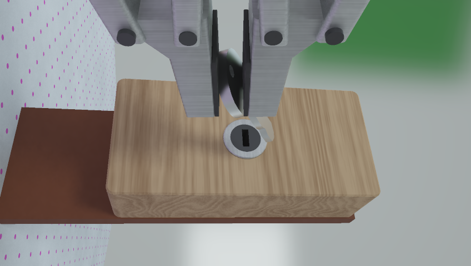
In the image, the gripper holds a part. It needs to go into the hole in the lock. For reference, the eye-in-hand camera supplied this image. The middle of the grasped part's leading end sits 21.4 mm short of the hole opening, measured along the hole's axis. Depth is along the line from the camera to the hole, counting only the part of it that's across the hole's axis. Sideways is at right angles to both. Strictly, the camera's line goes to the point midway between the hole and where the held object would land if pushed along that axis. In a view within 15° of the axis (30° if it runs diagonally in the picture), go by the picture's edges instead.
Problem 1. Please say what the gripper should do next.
Tilt the part's back end 28° right and 14° to the far side, pivoting on its leading end. Roll it 2° counterclockwise, as seen from its back end. Move the part 10 mm left and 6 mm to the far side. Then guide it straight in.
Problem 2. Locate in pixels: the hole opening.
(245, 137)
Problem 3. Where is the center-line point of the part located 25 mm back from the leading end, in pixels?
(250, 107)
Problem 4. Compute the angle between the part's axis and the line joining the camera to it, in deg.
31°
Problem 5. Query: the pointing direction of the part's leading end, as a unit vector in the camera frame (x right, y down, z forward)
[0.37, 0.43, 0.82]
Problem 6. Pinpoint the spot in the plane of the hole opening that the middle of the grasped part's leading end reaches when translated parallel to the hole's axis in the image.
(260, 157)
